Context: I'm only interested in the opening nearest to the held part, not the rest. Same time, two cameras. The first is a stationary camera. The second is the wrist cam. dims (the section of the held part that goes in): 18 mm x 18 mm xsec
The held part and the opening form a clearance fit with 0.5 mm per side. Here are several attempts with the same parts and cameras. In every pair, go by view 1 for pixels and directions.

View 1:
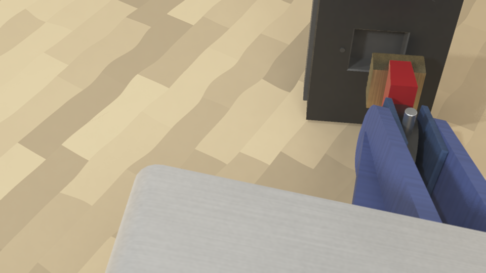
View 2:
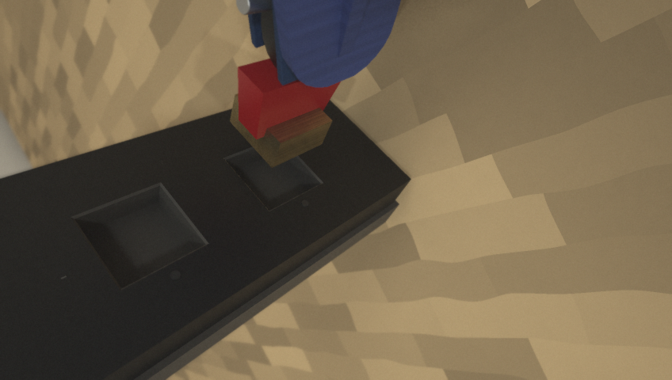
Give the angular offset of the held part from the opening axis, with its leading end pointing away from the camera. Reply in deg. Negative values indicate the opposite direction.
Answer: 2

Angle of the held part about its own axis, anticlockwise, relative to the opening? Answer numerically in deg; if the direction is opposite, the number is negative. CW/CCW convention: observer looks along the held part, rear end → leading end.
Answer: 0

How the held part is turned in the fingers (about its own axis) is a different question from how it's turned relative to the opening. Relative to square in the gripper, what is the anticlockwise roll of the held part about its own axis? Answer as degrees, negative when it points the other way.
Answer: 11

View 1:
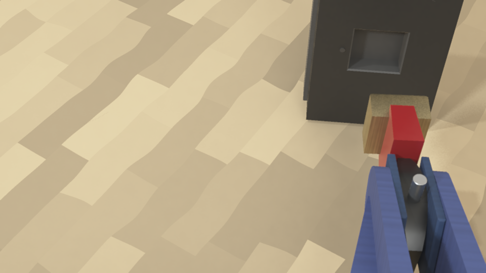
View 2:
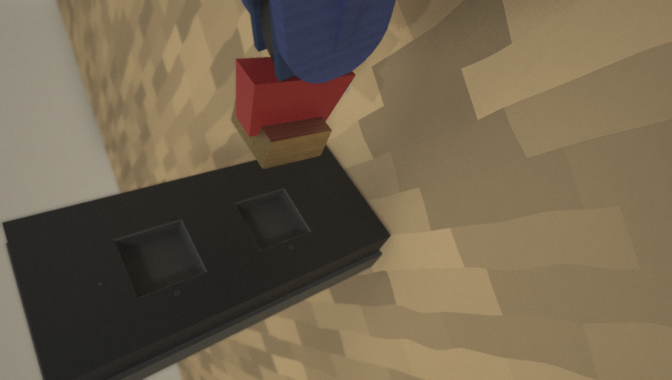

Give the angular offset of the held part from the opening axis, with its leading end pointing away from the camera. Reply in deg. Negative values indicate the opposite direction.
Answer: -3

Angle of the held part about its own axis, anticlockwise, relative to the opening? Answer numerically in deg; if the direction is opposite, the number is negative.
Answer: 0

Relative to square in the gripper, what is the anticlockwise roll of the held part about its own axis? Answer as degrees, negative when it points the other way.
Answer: 0

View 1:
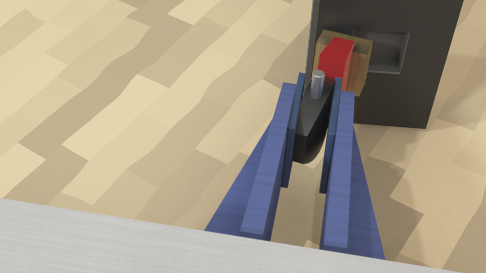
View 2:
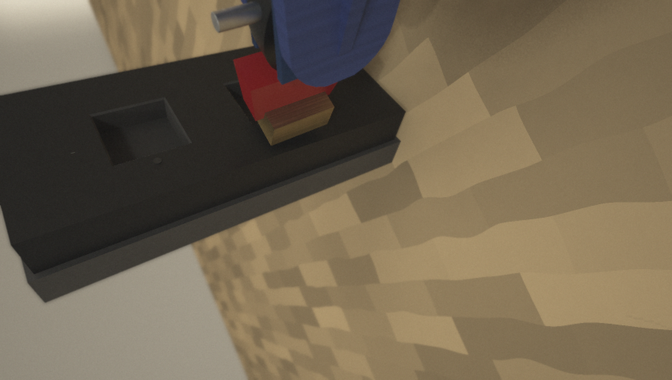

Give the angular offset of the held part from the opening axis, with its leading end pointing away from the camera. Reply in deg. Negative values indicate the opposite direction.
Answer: 9

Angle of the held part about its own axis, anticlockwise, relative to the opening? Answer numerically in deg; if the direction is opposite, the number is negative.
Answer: 0

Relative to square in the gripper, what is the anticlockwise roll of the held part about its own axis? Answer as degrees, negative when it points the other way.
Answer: 0
